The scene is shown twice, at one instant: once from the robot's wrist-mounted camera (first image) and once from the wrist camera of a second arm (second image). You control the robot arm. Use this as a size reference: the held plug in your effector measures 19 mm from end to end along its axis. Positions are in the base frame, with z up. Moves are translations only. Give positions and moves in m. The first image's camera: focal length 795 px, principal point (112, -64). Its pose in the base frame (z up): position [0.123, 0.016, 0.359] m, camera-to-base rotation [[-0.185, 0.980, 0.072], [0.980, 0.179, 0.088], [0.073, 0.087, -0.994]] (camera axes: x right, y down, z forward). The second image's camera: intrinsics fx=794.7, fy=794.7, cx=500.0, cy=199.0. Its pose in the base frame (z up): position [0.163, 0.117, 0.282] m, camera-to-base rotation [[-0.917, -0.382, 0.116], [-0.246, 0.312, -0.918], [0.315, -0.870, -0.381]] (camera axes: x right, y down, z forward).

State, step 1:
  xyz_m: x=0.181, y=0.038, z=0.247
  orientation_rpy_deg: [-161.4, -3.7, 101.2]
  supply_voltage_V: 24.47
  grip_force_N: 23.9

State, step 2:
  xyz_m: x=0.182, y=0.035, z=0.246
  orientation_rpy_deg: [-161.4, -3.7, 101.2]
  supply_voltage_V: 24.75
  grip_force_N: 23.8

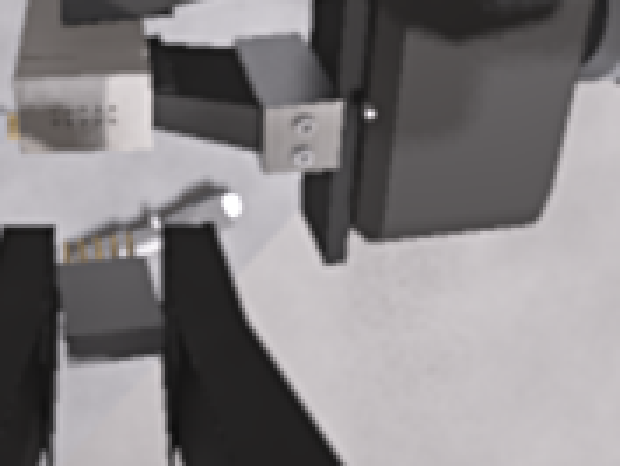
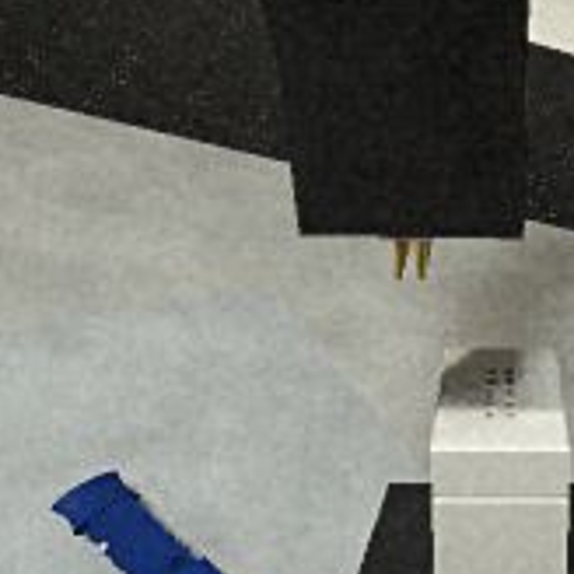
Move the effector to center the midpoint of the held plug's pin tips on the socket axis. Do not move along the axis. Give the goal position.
x=0.173, y=0.031, z=0.249

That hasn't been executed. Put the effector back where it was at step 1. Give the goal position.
x=0.181, y=0.038, z=0.247
